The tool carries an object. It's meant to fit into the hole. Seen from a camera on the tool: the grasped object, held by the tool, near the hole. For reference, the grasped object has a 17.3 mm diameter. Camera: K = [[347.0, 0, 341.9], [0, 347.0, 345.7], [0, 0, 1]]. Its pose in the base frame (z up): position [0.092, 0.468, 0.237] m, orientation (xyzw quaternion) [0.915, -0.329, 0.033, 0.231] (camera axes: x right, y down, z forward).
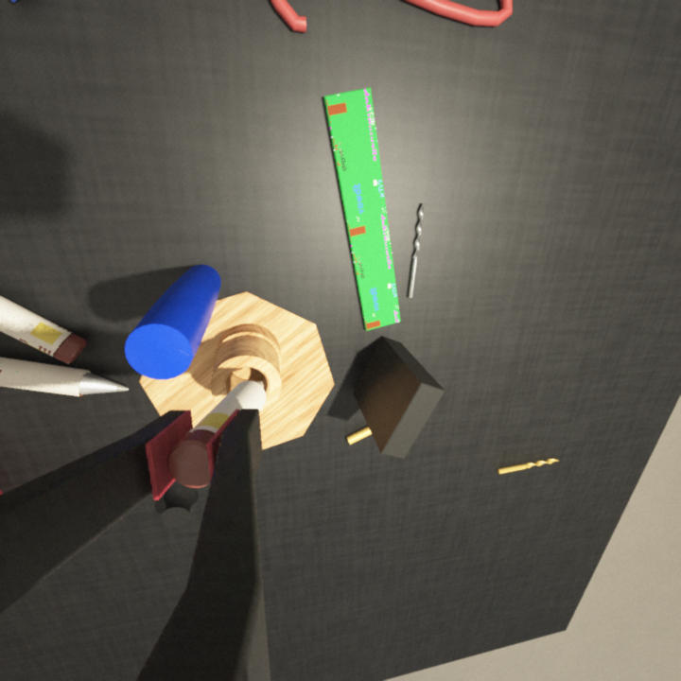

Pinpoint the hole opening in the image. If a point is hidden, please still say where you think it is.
[246, 386]
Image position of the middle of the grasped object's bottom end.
[261, 382]
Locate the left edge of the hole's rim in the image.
[225, 386]
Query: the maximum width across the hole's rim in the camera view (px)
42 px
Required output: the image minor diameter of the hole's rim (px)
35 px
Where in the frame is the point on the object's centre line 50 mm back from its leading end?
[234, 415]
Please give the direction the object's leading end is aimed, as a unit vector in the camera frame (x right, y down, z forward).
[0.02, -0.20, 0.98]
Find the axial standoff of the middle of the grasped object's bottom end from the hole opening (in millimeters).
1.6 mm
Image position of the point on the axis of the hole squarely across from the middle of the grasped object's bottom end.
[246, 388]
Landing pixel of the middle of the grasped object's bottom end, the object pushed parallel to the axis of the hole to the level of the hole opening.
[261, 380]
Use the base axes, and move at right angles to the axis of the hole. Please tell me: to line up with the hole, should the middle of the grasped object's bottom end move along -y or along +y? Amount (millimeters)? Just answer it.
+y, 2.9 mm
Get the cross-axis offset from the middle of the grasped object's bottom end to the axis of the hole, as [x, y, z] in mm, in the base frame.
[-8.9, 2.9, 0.0]
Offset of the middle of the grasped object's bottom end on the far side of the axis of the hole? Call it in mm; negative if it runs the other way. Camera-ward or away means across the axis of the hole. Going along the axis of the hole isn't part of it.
-4.1
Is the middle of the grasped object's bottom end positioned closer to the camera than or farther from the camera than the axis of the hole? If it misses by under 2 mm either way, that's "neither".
Closer
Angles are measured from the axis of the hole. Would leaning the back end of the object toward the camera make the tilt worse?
Yes
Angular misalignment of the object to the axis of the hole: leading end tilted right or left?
Right
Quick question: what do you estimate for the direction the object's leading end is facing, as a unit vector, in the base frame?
[0.04, -0.31, -0.95]
